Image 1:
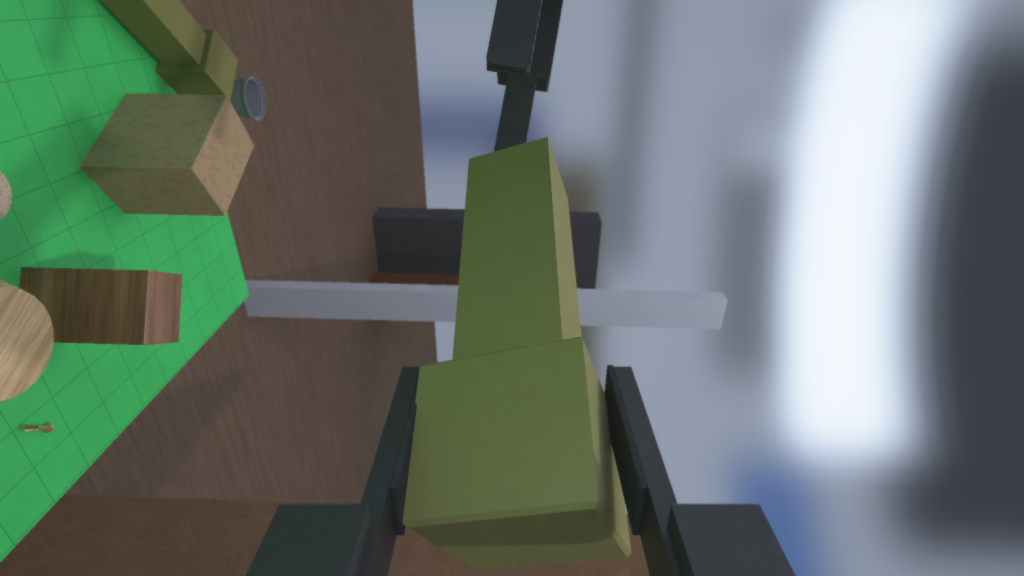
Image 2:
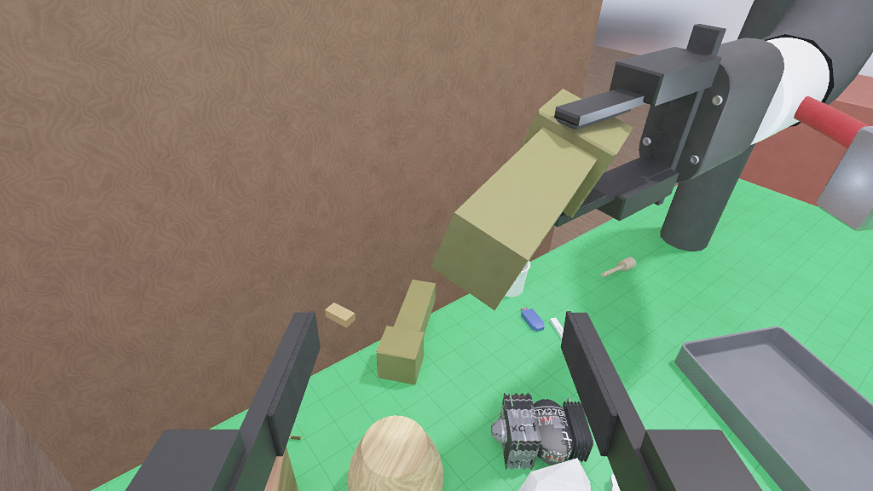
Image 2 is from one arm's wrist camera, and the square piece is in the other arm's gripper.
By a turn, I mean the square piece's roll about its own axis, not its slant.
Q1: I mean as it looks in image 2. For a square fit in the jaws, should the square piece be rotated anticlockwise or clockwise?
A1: anticlockwise
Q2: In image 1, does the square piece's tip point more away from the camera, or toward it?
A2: away
